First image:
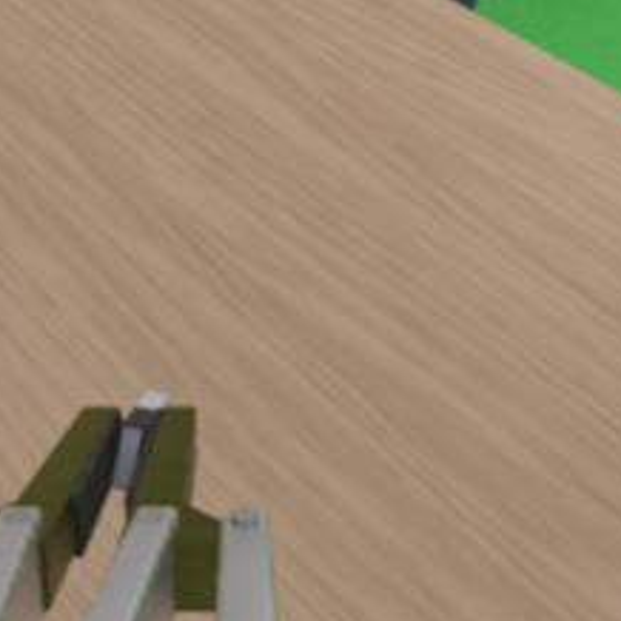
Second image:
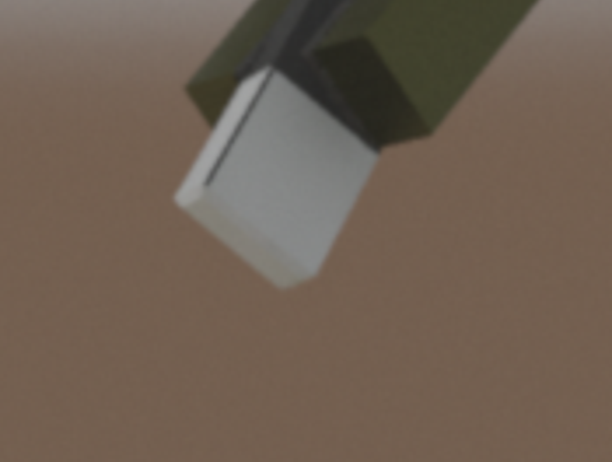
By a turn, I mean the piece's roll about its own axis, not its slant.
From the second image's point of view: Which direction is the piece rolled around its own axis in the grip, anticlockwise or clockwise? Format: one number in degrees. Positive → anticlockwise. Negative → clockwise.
13.2
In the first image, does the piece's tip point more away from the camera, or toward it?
away
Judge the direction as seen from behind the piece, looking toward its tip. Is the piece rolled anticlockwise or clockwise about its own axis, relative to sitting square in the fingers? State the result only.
clockwise
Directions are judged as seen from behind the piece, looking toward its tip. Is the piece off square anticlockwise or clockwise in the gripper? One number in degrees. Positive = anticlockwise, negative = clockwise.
-13.2
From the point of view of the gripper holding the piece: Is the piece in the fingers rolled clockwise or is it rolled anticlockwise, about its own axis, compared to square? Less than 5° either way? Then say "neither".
clockwise
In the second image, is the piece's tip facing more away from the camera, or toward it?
toward
